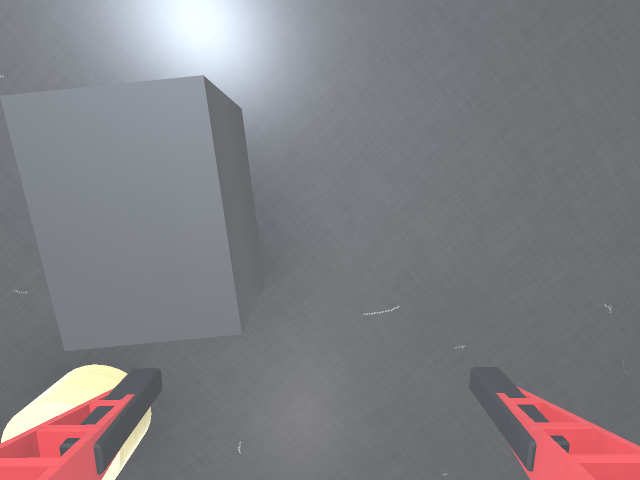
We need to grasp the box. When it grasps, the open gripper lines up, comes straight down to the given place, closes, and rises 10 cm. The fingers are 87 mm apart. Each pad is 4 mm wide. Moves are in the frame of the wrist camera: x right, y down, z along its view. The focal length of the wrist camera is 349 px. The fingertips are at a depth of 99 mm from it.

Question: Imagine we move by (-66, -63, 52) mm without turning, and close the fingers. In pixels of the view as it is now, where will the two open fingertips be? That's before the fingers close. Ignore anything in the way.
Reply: (65, 184) and (266, 184)

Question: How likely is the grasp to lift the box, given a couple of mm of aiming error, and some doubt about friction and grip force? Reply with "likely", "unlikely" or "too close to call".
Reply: likely
